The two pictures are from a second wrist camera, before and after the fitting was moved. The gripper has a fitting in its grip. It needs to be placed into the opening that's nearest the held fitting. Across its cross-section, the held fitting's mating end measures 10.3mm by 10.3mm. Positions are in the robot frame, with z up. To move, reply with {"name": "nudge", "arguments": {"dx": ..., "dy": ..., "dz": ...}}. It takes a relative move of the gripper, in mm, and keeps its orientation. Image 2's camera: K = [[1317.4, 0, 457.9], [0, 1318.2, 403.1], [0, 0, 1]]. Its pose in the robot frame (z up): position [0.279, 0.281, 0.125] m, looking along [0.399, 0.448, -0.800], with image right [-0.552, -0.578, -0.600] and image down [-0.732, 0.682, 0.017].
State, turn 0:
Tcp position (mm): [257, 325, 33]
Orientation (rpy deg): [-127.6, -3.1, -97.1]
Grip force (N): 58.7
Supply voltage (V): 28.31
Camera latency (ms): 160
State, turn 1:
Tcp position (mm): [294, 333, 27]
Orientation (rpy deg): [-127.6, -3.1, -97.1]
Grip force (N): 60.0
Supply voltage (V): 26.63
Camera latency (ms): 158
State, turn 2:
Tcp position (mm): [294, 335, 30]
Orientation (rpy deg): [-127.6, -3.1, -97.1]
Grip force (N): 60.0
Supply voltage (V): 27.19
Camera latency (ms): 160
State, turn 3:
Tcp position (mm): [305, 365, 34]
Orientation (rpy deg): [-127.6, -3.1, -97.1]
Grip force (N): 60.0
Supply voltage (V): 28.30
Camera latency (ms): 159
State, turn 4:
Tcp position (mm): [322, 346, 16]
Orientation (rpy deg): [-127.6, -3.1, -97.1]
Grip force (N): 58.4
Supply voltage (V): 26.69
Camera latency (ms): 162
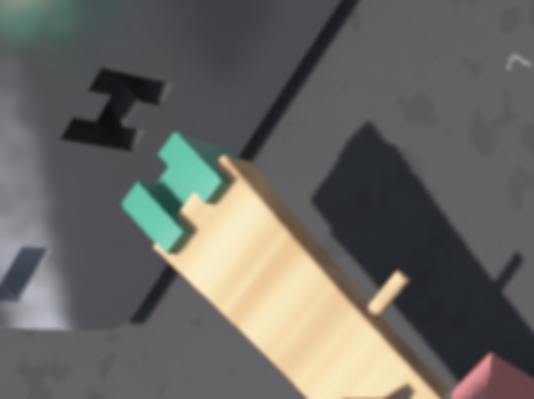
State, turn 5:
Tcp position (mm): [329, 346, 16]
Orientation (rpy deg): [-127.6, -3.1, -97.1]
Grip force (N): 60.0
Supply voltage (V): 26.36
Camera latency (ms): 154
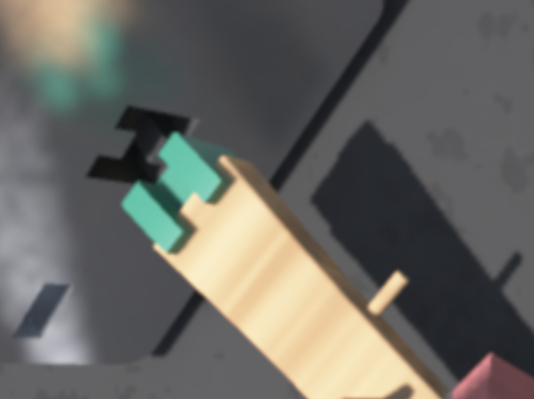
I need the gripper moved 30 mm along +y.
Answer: {"name": "nudge", "arguments": {"dx": 0, "dy": 30, "dz": 0}}

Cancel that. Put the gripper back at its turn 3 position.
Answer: {"name": "nudge", "arguments": {"dx": -24, "dy": 19, "dz": 18}}
